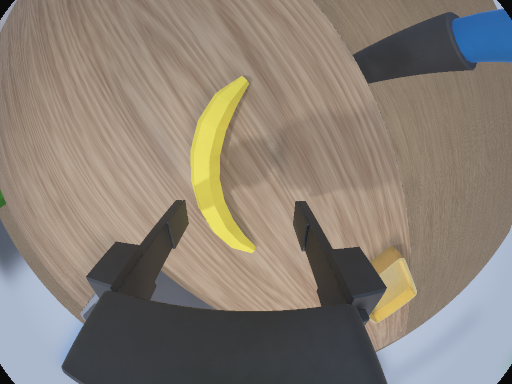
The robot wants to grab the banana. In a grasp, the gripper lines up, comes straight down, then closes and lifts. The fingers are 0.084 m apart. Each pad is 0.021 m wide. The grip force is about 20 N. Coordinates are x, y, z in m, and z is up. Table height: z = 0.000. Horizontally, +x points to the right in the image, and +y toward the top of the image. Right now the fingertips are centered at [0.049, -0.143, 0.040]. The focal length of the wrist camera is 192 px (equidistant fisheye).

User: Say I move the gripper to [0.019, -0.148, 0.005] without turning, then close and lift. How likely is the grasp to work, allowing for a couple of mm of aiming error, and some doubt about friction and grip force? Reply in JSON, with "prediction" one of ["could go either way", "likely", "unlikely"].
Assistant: {"prediction": "likely"}

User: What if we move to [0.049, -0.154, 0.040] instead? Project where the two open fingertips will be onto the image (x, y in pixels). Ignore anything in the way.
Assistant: [189, 224] and [292, 225]

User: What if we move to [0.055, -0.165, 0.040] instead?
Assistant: [198, 235] and [298, 236]

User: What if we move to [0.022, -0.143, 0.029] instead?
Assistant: [162, 205] and [258, 207]
